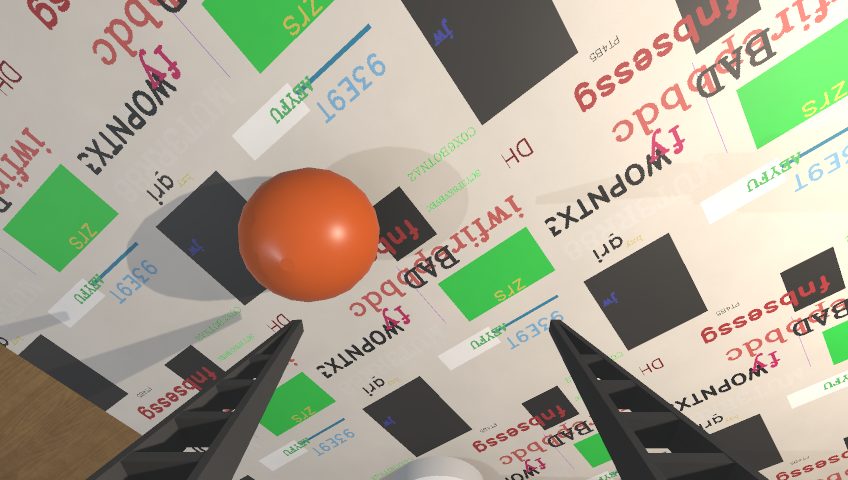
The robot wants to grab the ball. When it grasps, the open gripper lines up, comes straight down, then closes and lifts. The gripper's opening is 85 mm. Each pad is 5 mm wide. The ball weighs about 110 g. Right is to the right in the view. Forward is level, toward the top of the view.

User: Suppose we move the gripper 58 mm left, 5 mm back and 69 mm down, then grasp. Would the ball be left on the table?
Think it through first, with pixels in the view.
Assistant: Open fingertips: [243, 254] and [398, 253]
Their height above the table: 37 mm
Way in: clear.
The fingers overlap it by 32 mm from their tips.
Width at the pads: 68 mm
Once gripped, the pads press on it about 10° from head-on.
Weight: about 110 g
Center of mass: [313, 234], 10 mm horizontally from the middle of where it's gripped
The pads can hold that.
Answer: No.
